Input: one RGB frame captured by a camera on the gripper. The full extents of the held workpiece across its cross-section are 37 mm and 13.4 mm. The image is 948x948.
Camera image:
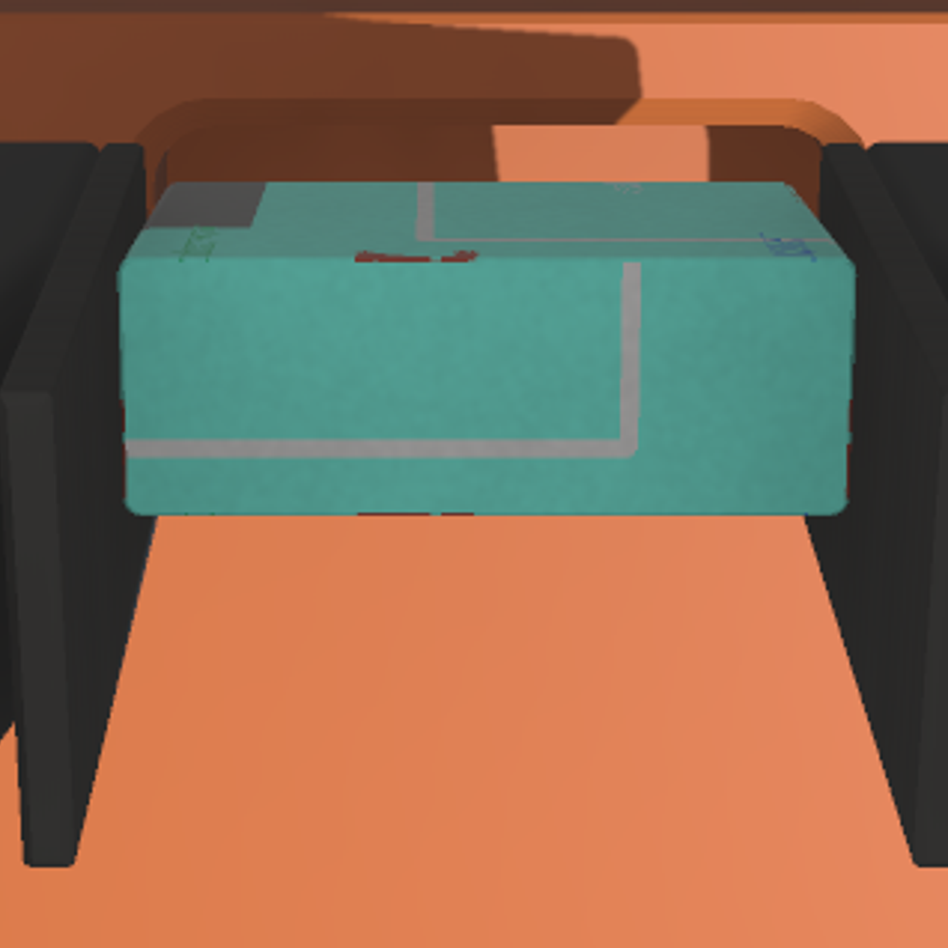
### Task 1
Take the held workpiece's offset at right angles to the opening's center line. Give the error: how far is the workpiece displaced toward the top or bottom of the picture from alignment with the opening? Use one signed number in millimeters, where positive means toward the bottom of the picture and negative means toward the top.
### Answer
-1.6 mm
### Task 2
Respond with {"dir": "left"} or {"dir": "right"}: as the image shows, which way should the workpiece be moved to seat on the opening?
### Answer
{"dir": "right"}
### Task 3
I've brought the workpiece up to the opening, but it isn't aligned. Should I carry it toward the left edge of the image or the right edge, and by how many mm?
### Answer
The right edge, 1.3 mm
